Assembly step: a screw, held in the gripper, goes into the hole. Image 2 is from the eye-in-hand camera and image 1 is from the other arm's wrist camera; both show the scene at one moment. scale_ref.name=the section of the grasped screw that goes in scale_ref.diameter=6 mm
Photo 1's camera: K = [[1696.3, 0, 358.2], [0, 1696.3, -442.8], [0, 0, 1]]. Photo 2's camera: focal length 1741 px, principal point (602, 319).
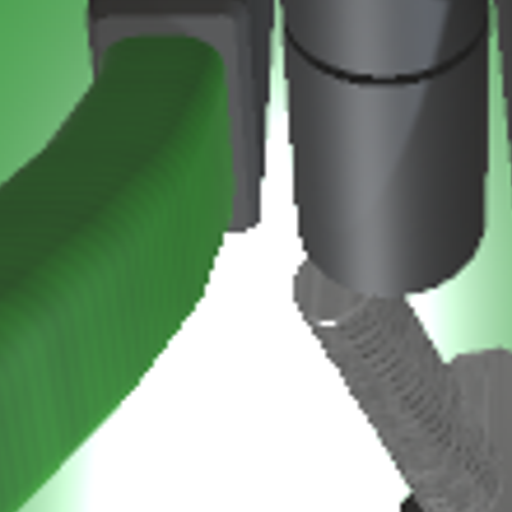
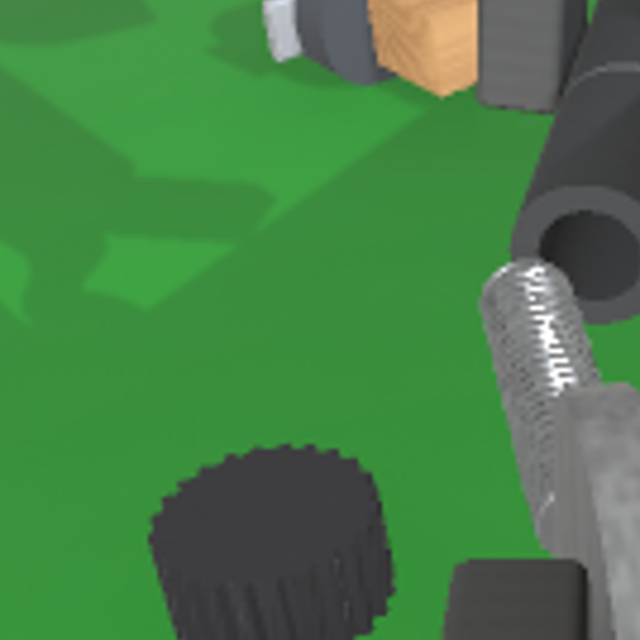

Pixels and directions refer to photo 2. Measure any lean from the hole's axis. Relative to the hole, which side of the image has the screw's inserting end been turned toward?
Left

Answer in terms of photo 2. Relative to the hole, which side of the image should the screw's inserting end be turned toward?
Right

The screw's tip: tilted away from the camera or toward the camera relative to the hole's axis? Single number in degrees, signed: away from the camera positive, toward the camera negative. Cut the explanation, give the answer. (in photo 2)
6

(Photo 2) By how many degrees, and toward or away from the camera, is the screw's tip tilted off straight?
6 degrees, away from the camera.
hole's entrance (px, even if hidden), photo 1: (390, 212)
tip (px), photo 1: (335, 275)
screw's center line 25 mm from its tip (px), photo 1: (477, 510)
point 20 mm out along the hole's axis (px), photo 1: (396, 420)
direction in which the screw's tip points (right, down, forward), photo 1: [-0.36, -0.81, -0.46]
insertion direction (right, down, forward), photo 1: [-0.03, -0.86, -0.52]
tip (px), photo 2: (525, 296)
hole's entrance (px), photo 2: (590, 256)
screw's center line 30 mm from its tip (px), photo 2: (618, 628)
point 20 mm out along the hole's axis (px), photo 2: (534, 447)
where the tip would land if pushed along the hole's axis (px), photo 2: (541, 249)
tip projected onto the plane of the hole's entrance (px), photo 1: (332, 214)

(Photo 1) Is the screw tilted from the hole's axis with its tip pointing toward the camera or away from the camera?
away

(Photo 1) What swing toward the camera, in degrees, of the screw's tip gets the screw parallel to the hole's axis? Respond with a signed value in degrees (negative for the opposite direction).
2
